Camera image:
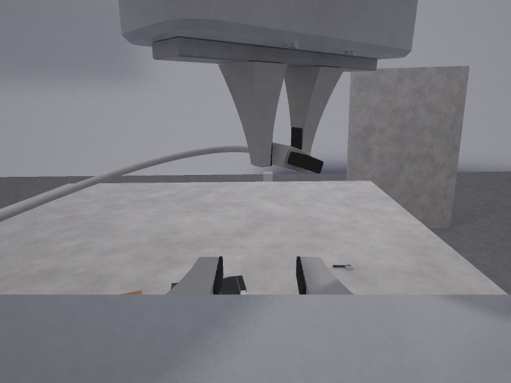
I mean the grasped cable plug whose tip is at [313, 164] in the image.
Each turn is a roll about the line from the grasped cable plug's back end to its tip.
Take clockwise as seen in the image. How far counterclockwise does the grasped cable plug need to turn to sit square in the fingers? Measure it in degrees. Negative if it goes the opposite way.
21
